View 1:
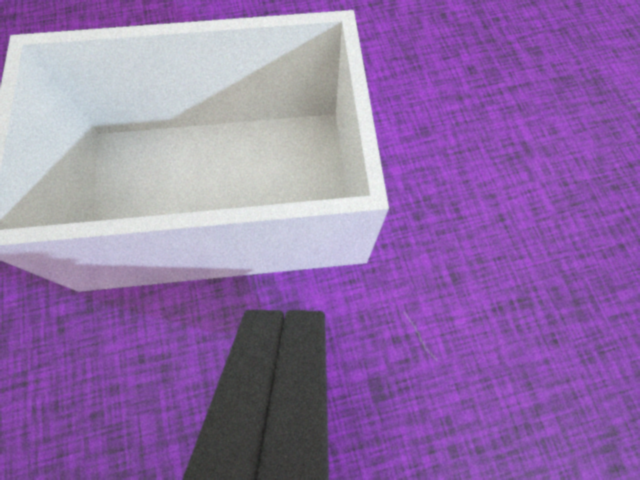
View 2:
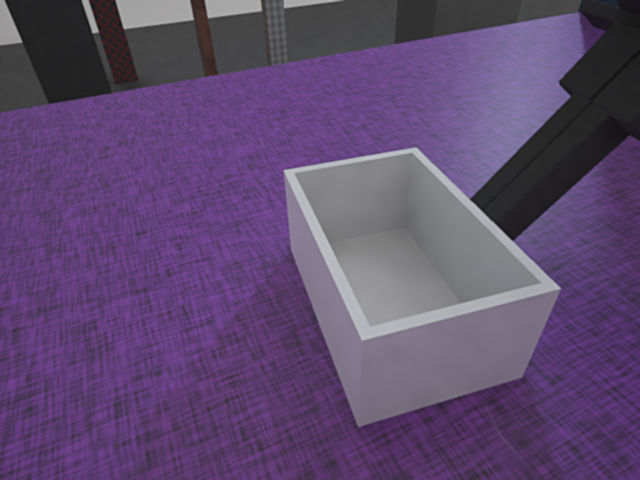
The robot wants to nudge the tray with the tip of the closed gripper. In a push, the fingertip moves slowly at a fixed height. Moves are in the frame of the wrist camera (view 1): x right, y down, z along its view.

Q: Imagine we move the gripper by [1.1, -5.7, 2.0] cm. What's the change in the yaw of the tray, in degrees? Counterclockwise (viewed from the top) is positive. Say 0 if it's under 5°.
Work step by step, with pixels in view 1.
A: The push goes from [285, 334] to [320, 164].
In view 1, it goes mostly up.
The center of mass is at [210, 167]. Projected to the push's height, it's at [214, 176].
The push's line passes right of the center of mass.
Pushing up, right of the center of mass, turns it counterclockwise.
Answer: 33

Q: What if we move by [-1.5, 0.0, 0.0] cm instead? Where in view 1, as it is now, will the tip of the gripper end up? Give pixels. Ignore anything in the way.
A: [238, 334]
